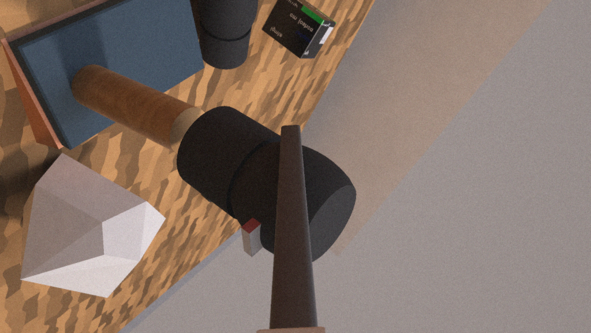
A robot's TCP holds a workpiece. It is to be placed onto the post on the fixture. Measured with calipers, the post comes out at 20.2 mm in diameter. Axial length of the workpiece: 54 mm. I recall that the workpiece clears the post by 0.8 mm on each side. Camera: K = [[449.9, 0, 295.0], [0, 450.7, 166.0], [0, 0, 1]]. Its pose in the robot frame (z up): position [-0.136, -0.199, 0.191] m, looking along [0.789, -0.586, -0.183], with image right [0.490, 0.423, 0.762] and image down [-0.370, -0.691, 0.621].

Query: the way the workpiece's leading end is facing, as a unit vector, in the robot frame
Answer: [0.17, -0.27, -0.95]
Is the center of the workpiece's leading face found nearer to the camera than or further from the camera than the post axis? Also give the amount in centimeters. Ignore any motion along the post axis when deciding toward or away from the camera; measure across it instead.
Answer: nearer, 0.75 cm
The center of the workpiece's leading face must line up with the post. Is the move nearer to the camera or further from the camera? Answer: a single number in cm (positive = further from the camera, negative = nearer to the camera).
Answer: 0.75
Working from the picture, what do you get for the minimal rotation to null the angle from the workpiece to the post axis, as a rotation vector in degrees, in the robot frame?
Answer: [-6, 3, -2]
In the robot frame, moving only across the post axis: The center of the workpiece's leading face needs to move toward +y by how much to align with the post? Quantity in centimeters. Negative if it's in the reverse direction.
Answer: -0.27
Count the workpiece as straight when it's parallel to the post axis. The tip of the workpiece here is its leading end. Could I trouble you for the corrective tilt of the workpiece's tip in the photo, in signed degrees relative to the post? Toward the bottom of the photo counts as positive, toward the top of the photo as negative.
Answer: +7°
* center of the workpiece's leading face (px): (211, 146)
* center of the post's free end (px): (189, 131)
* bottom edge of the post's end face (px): (178, 154)
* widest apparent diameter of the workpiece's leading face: 88 px
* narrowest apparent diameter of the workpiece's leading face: 55 px
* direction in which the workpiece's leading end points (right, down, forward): [-0.75, -0.47, 0.46]
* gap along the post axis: 1.94 cm
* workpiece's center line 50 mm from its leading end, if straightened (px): (326, 200)
